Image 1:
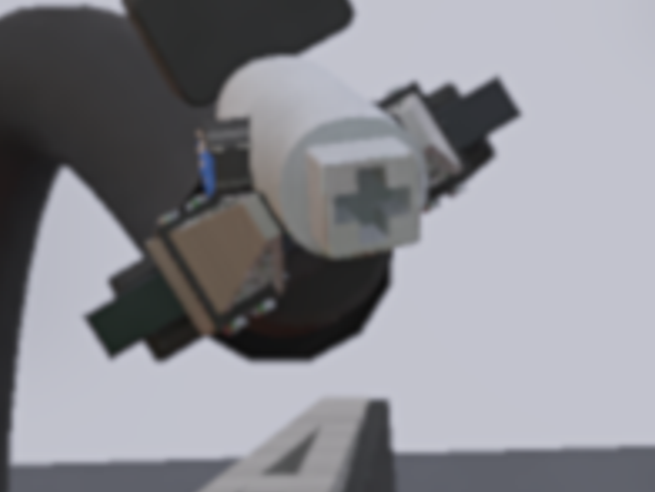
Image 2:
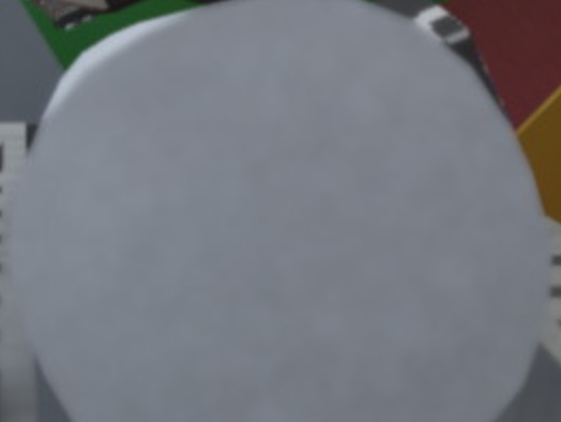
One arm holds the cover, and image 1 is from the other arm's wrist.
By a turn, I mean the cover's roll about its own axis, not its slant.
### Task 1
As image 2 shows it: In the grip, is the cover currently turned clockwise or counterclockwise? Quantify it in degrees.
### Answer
counterclockwise, 23 degrees
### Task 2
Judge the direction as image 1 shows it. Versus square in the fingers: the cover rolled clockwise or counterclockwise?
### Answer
clockwise
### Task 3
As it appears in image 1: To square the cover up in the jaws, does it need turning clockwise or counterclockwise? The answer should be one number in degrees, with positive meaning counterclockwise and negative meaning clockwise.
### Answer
23
